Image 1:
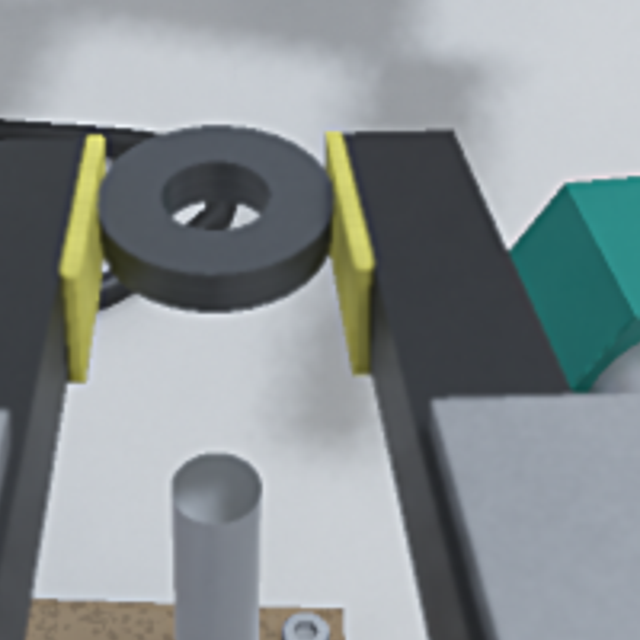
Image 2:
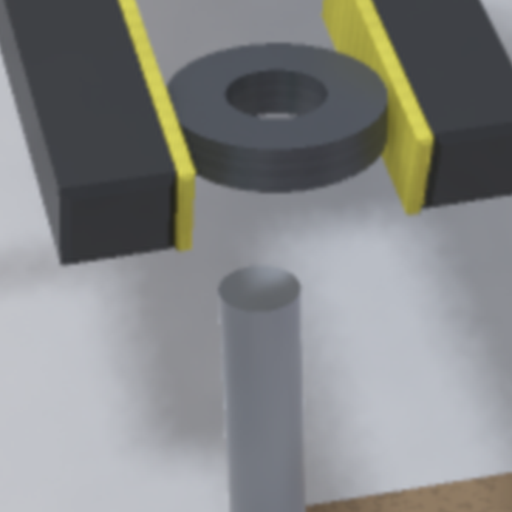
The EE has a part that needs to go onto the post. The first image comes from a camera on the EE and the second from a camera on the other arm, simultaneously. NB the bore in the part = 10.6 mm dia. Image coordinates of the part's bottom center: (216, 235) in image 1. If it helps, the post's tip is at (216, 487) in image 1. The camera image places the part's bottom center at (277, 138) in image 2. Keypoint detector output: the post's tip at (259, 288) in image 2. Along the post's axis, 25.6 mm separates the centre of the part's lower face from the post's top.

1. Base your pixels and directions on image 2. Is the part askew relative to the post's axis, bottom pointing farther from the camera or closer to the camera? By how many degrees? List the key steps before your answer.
If it were straight, the part would be seen about 60° from end-on
It's seen about 61° from end-on
Its upper end leans 61 - 60 = 1° farther from the camera, so its bottom points closer to the camera
Answer: Closer, 1 degree
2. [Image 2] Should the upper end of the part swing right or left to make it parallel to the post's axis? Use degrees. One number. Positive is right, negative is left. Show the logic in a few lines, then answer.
Bottom at (277, 138)
10 mm back along its center line: (275, 51)
If it were straight, that would be at (274, 51)
The difference has a component of 1.4 px right
At about 9.82 px/mm, that's 1.4 / 9.82 = 0.1 mm
Its upper end leans asin(0.1 / 10) = 1° that way, so its bottom points left
Answer: -1
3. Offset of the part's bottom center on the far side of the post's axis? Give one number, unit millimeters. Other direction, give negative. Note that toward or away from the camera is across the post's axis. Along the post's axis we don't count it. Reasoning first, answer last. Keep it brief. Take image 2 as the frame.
Image 2: bottom at (277, 138), post at (259, 288)
Image 1: bottom at (216, 235), post at (216, 487)
Let g be the gap along the axis, d the offset away from image 2's camera, and s the offset to the right in image 2
s ≈ 2.4 mm
In image 2 it looks 15.6 mm out along the axis: 0.83 g + 0.56 d = 15.6
In image 1 it looks 24.5 mm out along the axis: 0.65 g - 0.74 d + 0.19 s = 24.5
Solving: g = 25.6 mm, d = -10.0 mm
Answer: -10.0
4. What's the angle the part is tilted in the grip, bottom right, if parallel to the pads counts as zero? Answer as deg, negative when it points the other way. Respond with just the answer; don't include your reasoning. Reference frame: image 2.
0
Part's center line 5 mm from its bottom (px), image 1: (215, 196)
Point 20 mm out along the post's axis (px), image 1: (215, 349)
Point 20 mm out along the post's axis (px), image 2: (254, 137)
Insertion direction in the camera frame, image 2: [0.00, 0.81, 0.59]
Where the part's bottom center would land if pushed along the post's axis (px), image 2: (282, 338)
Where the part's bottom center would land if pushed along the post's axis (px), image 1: (217, 413)
